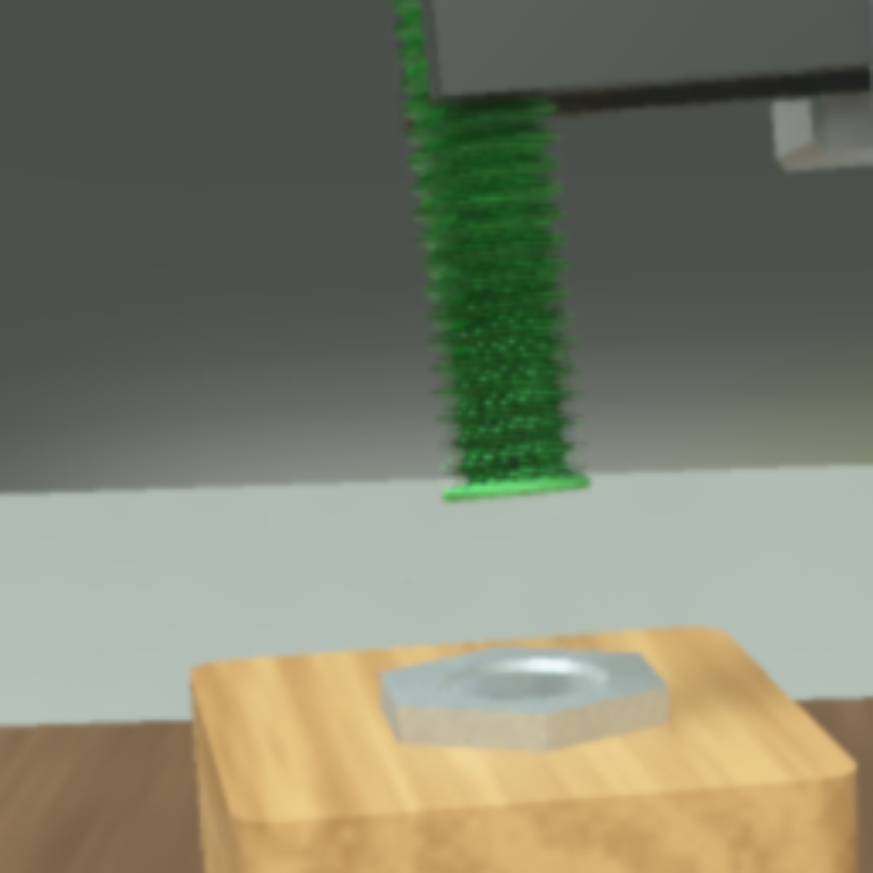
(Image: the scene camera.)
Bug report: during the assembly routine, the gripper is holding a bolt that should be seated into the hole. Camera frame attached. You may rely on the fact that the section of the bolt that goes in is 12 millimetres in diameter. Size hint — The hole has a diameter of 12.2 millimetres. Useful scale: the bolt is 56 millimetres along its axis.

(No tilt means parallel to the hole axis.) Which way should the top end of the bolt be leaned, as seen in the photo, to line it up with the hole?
Right

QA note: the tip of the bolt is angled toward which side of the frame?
Right

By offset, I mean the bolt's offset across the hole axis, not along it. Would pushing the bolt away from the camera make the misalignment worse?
No

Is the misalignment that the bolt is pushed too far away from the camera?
No

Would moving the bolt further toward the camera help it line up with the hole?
No

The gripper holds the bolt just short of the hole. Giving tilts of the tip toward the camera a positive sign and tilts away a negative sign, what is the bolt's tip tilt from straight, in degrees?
+10.7°

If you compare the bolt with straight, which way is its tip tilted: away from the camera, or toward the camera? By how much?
Toward the camera, 10.7 degrees
